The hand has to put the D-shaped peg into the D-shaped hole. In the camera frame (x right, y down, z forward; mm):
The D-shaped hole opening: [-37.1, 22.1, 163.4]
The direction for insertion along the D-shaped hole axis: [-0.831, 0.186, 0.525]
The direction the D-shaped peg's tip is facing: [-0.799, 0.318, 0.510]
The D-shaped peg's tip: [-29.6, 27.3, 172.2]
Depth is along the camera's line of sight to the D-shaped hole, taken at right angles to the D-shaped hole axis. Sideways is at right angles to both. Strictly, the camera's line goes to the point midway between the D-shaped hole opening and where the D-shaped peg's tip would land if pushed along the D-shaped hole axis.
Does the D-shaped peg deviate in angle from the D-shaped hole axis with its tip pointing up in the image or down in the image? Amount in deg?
Down, 8 degrees

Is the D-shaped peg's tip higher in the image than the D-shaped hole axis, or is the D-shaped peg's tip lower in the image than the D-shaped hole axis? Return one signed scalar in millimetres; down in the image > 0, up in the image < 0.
5.1

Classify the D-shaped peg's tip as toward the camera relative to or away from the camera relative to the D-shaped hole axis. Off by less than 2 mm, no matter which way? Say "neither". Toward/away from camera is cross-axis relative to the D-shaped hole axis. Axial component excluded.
Away
